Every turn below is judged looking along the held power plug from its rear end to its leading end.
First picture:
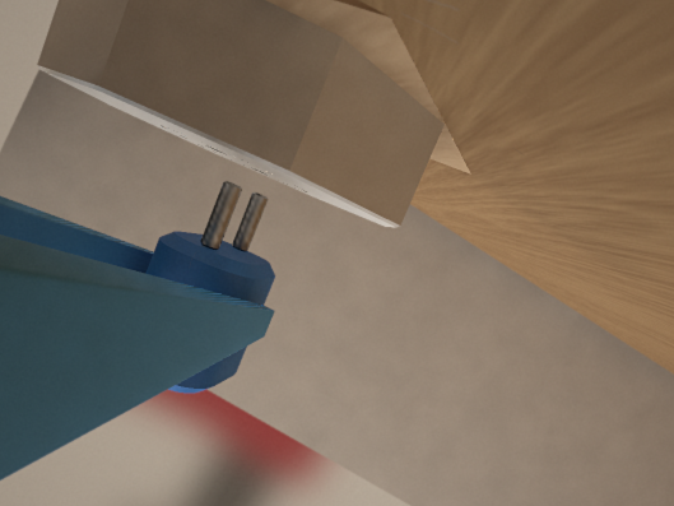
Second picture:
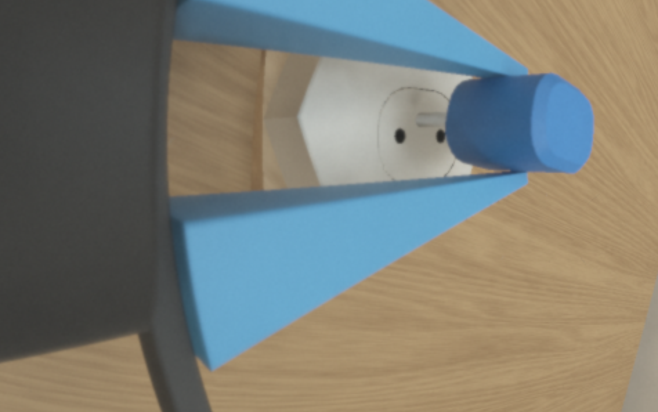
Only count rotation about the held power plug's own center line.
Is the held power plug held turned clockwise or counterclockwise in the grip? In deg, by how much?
clockwise, 11.9°
